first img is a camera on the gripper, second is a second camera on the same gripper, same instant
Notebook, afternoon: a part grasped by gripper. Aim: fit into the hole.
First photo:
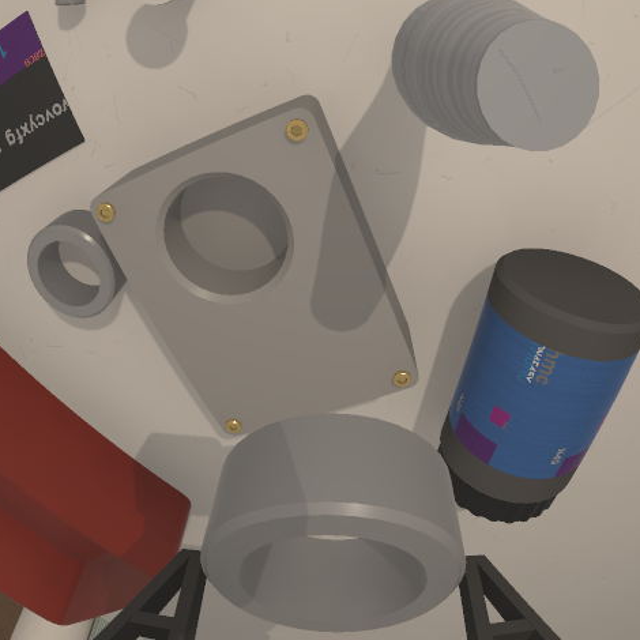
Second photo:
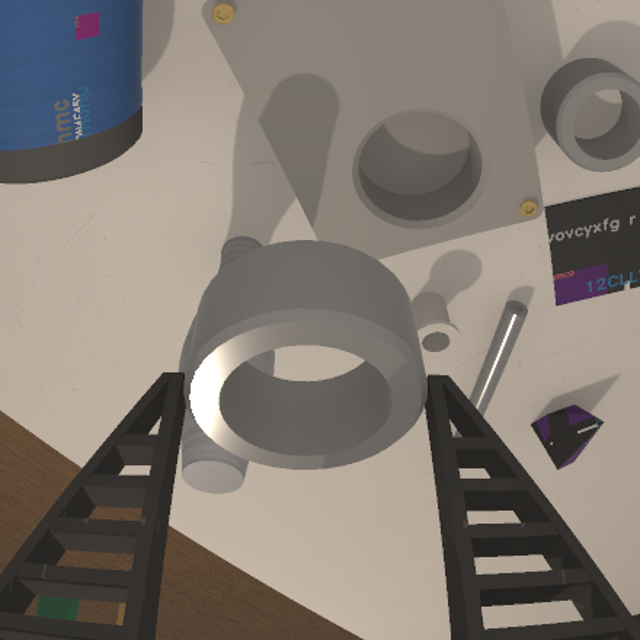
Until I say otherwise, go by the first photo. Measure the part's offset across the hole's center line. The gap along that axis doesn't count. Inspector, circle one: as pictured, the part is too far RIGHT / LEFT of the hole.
Right
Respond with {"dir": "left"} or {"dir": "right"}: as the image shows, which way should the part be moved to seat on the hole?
{"dir": "left"}
